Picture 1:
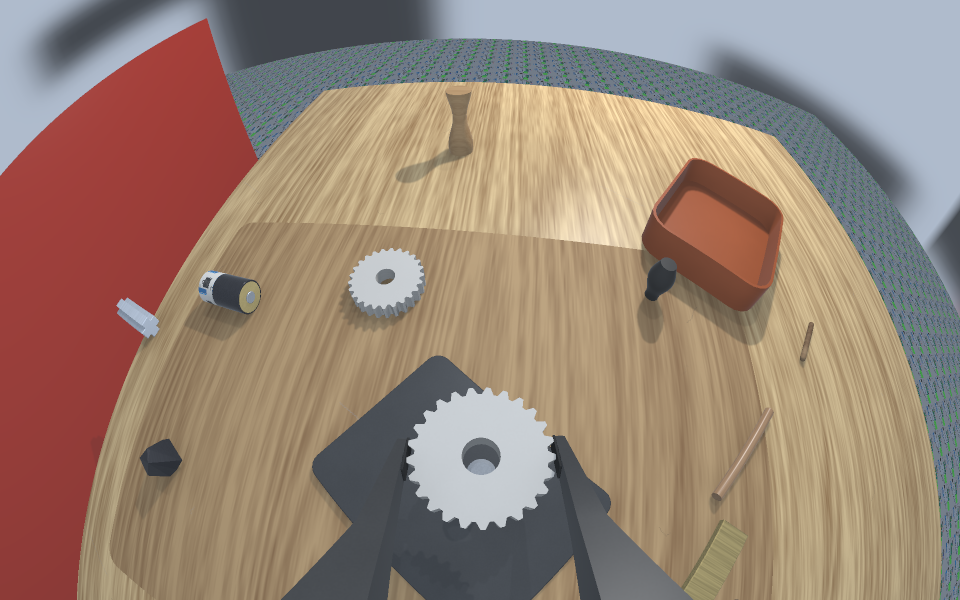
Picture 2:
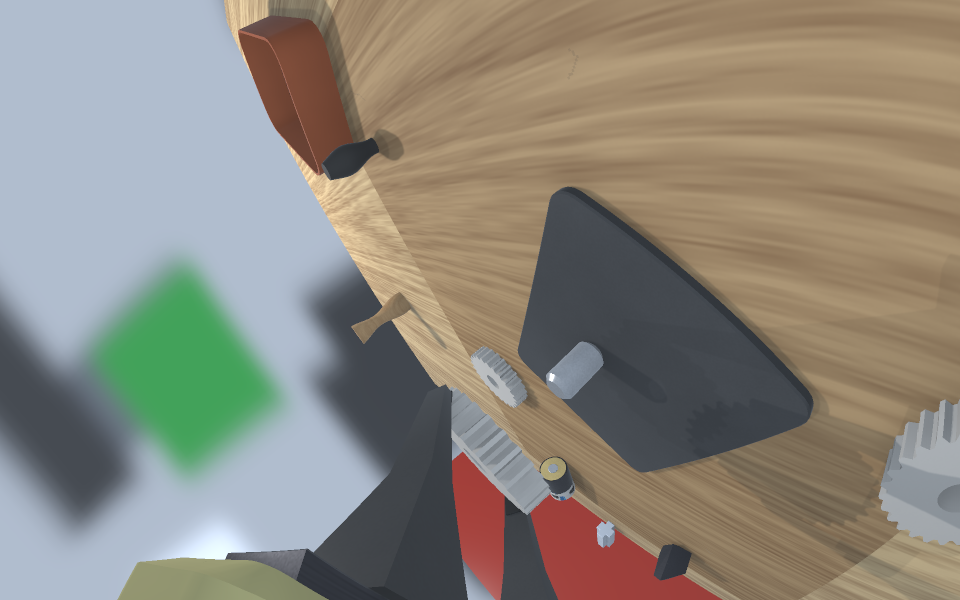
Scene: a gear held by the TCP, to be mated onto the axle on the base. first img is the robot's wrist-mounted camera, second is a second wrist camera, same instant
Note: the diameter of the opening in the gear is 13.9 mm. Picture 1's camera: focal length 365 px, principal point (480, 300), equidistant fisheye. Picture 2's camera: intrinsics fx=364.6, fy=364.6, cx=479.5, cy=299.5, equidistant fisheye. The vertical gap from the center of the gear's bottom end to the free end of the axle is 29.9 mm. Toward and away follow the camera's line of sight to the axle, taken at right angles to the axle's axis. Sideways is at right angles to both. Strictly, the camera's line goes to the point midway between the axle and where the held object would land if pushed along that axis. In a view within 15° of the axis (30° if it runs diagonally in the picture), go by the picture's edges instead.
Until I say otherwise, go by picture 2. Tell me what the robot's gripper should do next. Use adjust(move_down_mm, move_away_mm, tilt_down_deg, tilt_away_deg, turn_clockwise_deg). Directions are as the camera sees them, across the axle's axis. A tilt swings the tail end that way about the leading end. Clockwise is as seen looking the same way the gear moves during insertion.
adjust(0.0, 0.0, 0, 0, 0)
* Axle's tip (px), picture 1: (481, 472)
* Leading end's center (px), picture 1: (481, 461)
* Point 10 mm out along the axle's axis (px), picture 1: (481, 469)
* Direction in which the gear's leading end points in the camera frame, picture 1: [0.00, 0.58, 0.82]
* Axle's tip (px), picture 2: (555, 389)
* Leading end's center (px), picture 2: (498, 442)
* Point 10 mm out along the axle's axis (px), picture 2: (537, 406)
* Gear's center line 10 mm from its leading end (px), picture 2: (478, 459)
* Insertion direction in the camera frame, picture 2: [0.75, -0.57, 0.34]
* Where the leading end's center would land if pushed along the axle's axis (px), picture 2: (555, 389)
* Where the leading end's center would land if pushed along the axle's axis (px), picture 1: (481, 472)
